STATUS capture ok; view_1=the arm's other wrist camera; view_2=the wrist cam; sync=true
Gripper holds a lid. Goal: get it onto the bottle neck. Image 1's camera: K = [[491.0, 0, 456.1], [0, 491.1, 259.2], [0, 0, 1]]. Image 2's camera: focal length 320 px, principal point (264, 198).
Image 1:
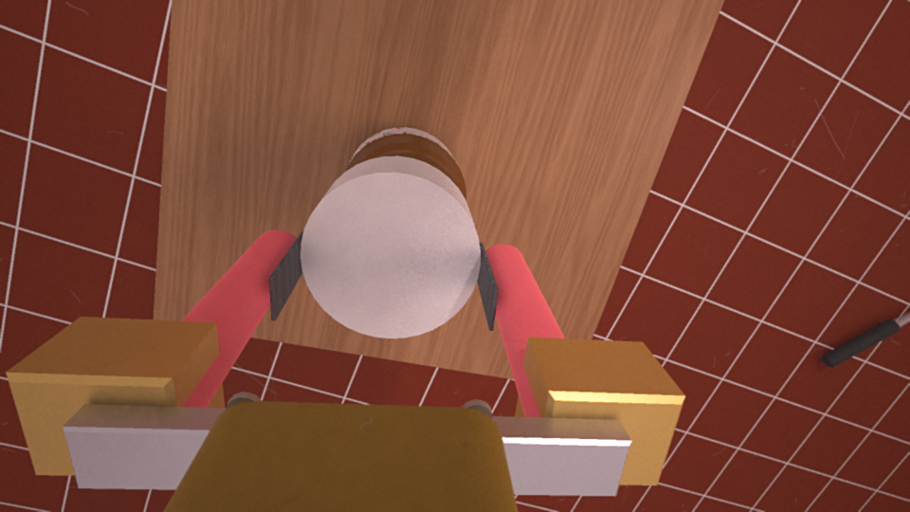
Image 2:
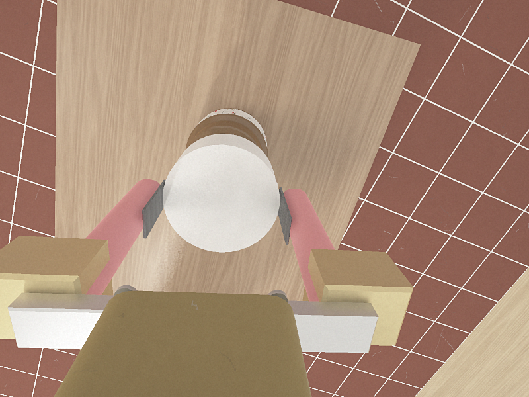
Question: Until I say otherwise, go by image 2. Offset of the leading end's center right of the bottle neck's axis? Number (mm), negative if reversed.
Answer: 3.5
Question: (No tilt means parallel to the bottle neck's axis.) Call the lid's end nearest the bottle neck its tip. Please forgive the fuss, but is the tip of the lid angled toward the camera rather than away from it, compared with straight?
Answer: No
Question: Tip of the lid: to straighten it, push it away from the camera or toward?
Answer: Toward
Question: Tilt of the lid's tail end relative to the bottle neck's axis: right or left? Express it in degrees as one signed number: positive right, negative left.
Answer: 2
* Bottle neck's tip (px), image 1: (404, 211)
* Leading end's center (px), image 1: (396, 233)
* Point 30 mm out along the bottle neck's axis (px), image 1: (405, 232)
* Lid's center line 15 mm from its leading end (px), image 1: (393, 247)
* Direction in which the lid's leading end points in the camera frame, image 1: [-0.07, -0.37, 0.93]
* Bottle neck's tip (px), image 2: (224, 165)
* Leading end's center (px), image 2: (224, 183)
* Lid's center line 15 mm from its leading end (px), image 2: (223, 193)
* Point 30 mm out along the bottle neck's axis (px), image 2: (219, 181)
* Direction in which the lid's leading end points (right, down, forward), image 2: [-0.07, -0.37, 0.93]
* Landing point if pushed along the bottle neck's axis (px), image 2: (229, 166)
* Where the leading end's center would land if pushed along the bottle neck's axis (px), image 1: (396, 210)
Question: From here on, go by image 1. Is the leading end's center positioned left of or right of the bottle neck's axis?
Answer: Left
